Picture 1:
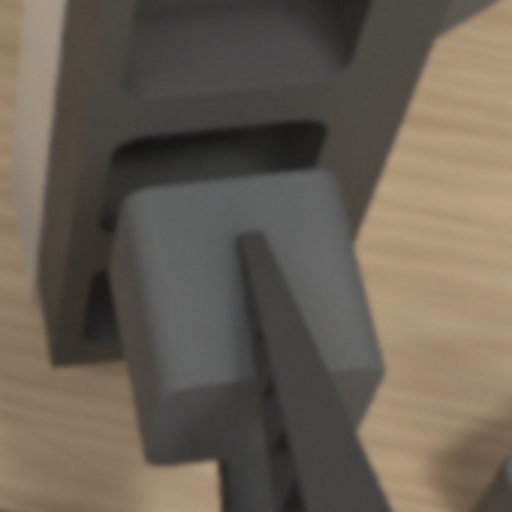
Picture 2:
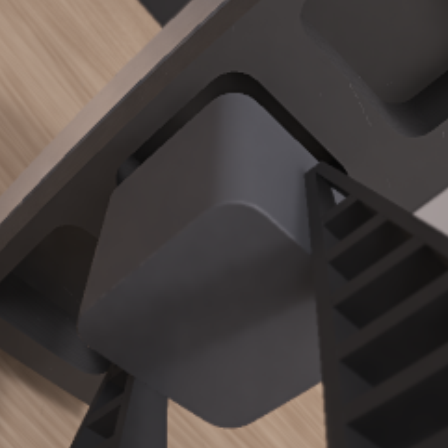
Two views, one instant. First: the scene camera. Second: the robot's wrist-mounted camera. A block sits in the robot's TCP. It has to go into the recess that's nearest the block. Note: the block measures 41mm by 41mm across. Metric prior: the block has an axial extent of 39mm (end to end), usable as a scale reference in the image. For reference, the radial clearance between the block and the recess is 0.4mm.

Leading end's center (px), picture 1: (219, 226)
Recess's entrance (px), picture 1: (210, 179)
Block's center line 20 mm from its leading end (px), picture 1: (240, 322)
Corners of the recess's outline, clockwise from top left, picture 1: (113, 139), (333, 116), (299, 215), (97, 237)
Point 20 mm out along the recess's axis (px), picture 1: (230, 272)
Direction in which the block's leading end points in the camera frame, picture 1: [-0.13, -0.83, 0.55]
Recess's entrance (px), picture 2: (232, 182)
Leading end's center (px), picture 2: (231, 205)
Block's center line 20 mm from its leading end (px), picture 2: (231, 264)
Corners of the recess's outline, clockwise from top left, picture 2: (104, 180), (235, 59), (361, 184), (230, 282)
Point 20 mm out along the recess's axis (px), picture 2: (232, 233)
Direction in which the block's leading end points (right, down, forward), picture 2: [0.00, -0.57, 0.82]
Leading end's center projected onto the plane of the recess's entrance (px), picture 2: (232, 181)
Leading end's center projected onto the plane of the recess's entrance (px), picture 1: (209, 179)
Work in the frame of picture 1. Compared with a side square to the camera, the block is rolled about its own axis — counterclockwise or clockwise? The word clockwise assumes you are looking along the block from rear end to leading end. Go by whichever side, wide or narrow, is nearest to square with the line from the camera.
Clockwise
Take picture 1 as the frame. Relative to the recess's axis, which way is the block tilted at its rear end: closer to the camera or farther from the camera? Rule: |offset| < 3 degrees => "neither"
neither
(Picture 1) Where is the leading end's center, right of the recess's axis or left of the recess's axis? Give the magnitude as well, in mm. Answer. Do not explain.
0.3 mm left
